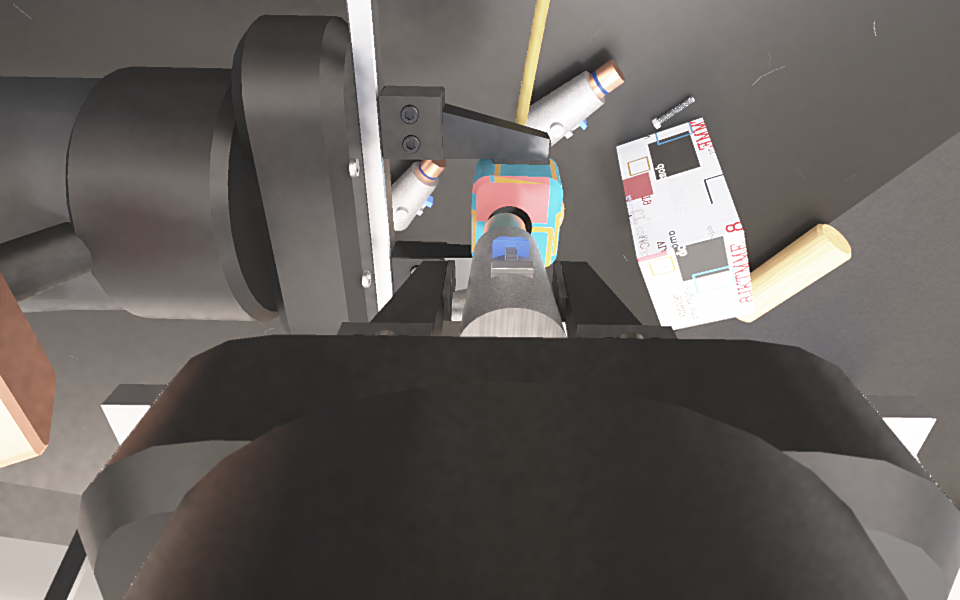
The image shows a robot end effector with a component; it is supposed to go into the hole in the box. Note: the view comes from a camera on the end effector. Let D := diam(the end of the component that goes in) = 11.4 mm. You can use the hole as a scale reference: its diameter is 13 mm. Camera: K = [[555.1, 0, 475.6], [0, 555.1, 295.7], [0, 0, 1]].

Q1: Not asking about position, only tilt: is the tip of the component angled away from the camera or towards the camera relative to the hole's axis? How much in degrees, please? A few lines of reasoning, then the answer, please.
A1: Tip at x=504, y=230
30 mm back along its center line: x=508, y=296
If it were straight, that would be at x=503, y=289
The difference has a component of 7.6 px away from the camera
At about 3.73 px/mm, that's 7.6 / 3.73 = 2.0 mm
Its back end leans asin(2.0 / 30) = 4° that way, so its tip points towards the camera
Final answer: 4° towards
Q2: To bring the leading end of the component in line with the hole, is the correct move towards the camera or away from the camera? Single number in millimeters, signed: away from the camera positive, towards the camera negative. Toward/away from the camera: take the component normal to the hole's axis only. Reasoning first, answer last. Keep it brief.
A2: Tip at x=504, y=230, hole at x=509, y=227
Gap along the axis ≈ 6.0 mm
Pushed straight in, it lands at x=504, y=221
Its miss has a component of 6.3 px towards the camera
Scale that way ≈ 3.25 px/mm
Offset = 6.3 / 3.25 = 1.9 mm
Final answer: 1.9
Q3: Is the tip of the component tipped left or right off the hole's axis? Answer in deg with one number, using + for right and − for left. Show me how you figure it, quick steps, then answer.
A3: Tip at x=504, y=230
30 mm back along its center line: x=508, y=296
If it were straight, that would be at x=503, y=289
The difference has a component of 5.2 px right
At about 4.42 px/mm, that's 5.2 / 4.42 = 1.2 mm
Its back end leans asin(1.2 / 30) = 2° that way, so its tip points left
Final answer: -2
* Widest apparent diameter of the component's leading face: 40 px
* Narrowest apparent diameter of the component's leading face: 35 px
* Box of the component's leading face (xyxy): [484, 212, 524, 247]
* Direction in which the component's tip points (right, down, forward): [0.01, -0.60, 0.80]
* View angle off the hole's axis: 26°
